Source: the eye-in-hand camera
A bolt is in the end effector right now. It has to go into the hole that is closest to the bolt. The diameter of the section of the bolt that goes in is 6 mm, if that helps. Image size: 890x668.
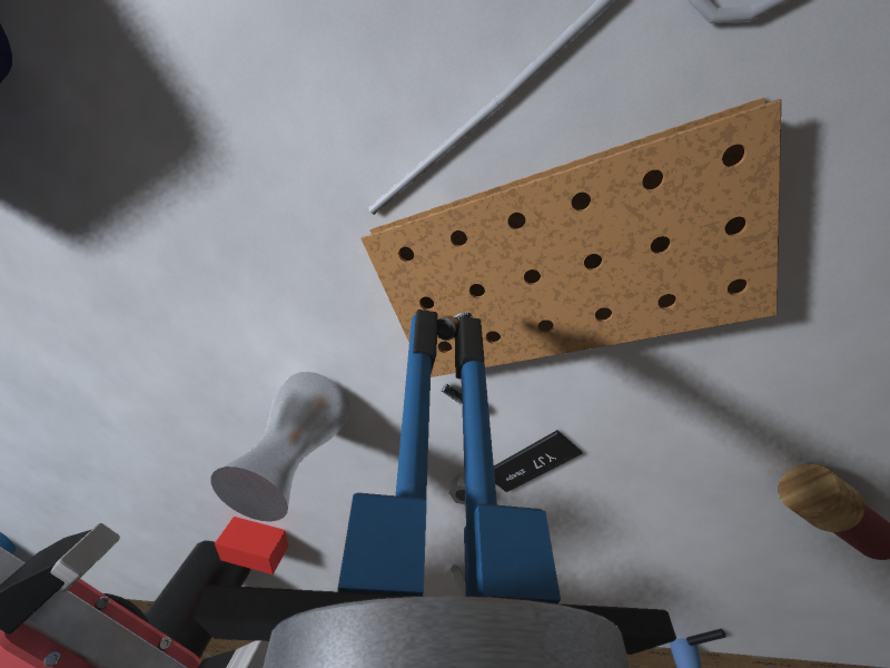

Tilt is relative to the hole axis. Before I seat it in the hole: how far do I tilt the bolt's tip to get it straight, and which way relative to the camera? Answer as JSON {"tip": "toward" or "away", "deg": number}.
{"tip": "toward", "deg": 11.8}
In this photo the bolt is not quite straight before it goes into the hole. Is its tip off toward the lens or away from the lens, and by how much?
Away from the lens, 11.8°
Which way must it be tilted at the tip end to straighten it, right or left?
left
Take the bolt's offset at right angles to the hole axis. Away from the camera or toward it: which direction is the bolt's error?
Away from the camera.
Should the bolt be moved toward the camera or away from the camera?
toward the camera
